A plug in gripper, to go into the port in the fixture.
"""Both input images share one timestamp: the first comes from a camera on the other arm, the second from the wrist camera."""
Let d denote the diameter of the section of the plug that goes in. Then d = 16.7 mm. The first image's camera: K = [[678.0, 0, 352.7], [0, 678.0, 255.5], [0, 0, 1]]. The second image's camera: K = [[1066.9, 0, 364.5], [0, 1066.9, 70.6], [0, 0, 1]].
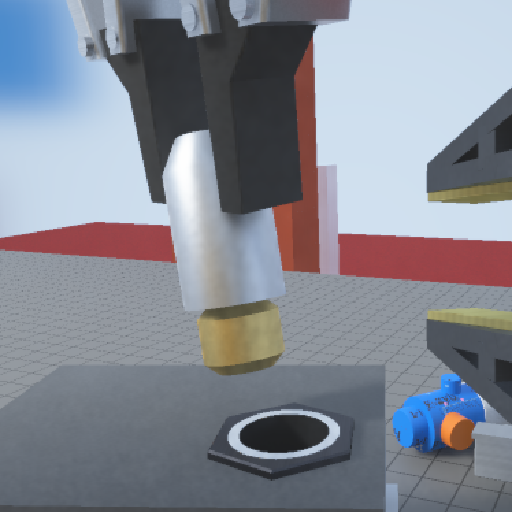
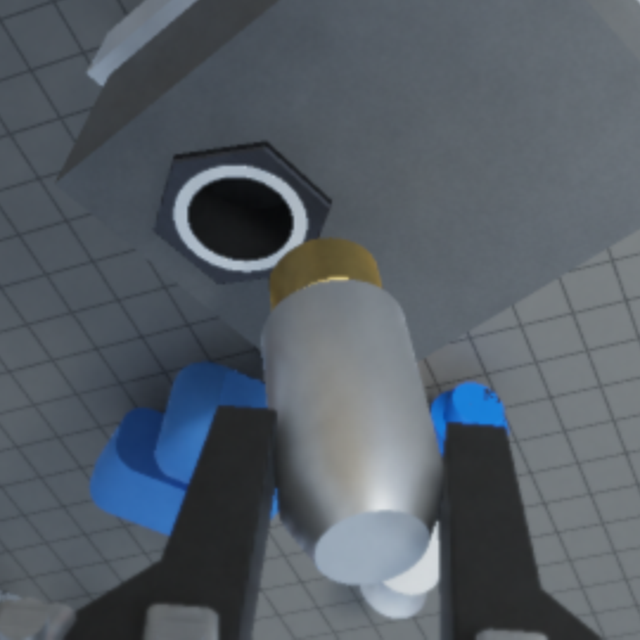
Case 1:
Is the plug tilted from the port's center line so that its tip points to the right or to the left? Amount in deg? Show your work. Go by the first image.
Tip at [246, 368]
30 mm back along its center line: [223, 224]
If it were straight, that would be at [239, 224]
The difference has a component of 17.5 px to the left
At about 5.03 px/mm, that's 17.5 / 5.03 = 3.5 mm
Its back end leans asin(3.5 / 30) = 7° that way, so its tip points to the right
Final answer: right, 7°
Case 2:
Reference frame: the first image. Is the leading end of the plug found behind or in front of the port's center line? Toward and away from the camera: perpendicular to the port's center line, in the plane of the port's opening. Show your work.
The first image: tip at [246, 368], port at [284, 432]
The second image: tip at [322, 269], port at [240, 219]
Let g be the gap along the axis, d the offset away from the first image's camera, and s the offset to the right in the first image
s ≈ -6.8 mm
In the first image it looks 13.3 mm out along the axis: 0.91 g + 0.42 d + 0.01 s = 13.3
In the second image it looks 14.0 mm across the axis (right is positive): 0.92 d - 0.39 s = 14.0
Solving: g = 9.0 mm, d = 12.3 mm
Final answer: behind
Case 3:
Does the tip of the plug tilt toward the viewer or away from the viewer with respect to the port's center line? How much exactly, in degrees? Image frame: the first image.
toward, 10°
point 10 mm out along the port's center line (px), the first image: [282, 383]
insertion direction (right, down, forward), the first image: [0.02, 0.98, 0.18]
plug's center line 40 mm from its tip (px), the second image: [361, 487]
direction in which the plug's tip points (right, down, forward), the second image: [-0.15, -0.51, 0.85]
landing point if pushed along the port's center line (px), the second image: [326, 232]
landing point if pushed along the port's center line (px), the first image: [248, 409]
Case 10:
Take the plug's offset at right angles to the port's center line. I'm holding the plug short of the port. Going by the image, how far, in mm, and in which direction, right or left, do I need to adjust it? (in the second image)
14.0 mm, left
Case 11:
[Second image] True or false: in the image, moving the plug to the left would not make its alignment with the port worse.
True
